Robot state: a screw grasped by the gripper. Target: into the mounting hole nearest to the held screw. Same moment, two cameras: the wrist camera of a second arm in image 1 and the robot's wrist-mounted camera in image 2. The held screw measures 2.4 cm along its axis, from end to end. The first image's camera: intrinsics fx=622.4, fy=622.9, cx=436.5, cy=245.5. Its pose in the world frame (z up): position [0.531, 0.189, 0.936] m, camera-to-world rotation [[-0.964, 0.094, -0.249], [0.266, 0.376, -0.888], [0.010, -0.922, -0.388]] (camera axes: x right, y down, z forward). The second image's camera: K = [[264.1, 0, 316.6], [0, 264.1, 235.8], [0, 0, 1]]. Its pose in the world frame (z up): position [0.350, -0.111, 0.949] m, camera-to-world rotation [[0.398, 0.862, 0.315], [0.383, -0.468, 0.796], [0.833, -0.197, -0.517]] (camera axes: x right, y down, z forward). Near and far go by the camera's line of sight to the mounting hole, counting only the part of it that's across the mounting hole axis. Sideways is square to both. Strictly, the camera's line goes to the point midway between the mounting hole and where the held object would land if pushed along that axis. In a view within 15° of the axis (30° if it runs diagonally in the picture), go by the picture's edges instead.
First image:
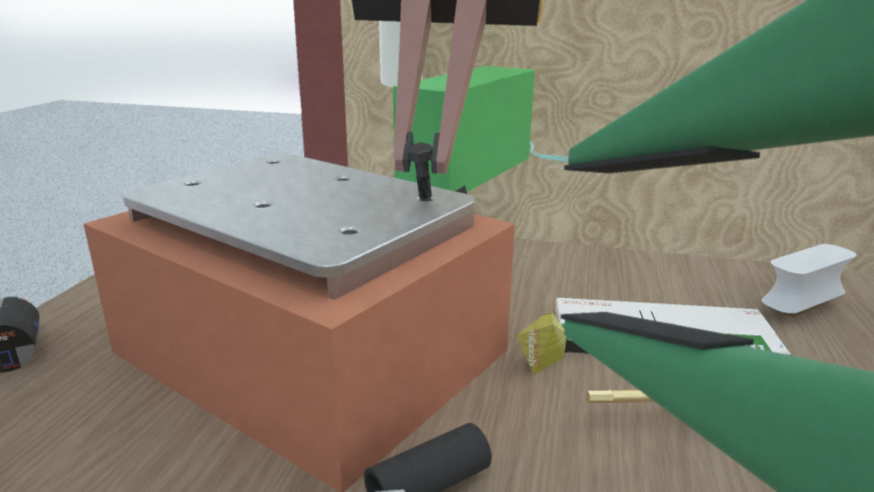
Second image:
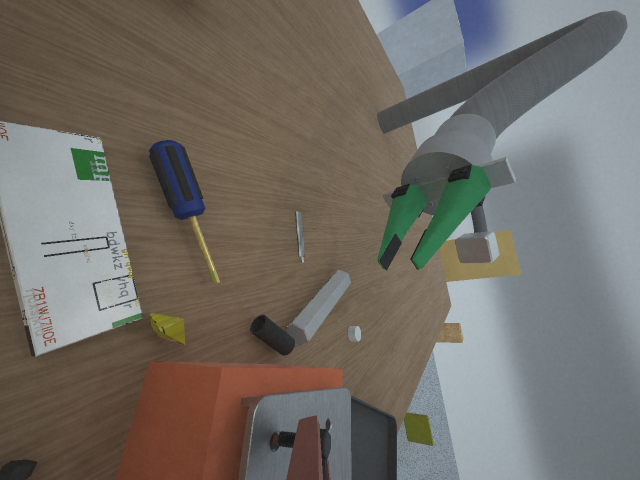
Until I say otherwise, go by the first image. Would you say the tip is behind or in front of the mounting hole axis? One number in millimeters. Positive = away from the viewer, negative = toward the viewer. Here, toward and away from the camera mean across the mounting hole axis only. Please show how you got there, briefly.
The first image: tip at (425,196), mounting hole at (425,198)
The second image: tip at (280,438), mounting hole at (275,441)
Let g be the gap along the axis, d the offset away from the first image's camera, and s the offset to the right in the first image
s ≈ -0.2 mm
In the first image it looks 0.8 mm out along the axis: 0.95 g + 0.32 d = 0.8
In the second image it looks -1.4 mm across the axis (down is positive): 0.8 d - 0.6 s = -1.4
Solving: g = 1.5 mm, d = -1.9 mm
=> -1.9
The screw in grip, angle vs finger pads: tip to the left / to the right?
right
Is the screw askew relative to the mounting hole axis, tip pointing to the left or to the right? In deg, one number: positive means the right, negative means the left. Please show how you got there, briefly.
Tip at (425,196)
20 mm back along its center line: (420,155)
If it were straight, that would be at (425,151)
The difference has a component of 4.8 px to the left
At about 2.37 px/mm, that's 4.8 / 2.37 = 2.0 mm
Its rear end leans asin(2.0 / 20) = 6° that way, so its tip points to the right
=> 6
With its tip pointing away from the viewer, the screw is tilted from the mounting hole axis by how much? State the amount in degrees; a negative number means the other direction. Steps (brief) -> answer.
If it were straight, the screw would be seen about 72° from end-on
It's seen about 60° from end-on
Its rear end leans 72 - 60 = 12° toward the viewer, so its tip points away from the viewer
=> 12
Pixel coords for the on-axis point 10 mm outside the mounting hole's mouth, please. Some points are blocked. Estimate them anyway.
(425,176)
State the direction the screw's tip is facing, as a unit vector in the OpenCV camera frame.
[0.09, 0.82, 0.57]
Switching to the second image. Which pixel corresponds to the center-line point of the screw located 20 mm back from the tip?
(319,443)
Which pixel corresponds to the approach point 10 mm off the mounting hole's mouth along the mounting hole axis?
(292,445)
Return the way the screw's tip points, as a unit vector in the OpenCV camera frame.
[-0.94, 0.14, 0.32]
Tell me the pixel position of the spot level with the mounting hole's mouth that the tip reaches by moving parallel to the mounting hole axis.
(278,438)
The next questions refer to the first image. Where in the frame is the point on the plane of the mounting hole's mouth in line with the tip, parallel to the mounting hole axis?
(425,199)
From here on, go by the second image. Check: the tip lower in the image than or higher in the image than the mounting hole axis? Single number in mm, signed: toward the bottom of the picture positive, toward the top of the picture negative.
-1.4
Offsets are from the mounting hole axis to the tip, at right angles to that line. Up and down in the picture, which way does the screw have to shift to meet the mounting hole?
Down
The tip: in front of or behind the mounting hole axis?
behind
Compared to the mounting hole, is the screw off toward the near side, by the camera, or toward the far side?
Toward the far side, 1.3 mm.
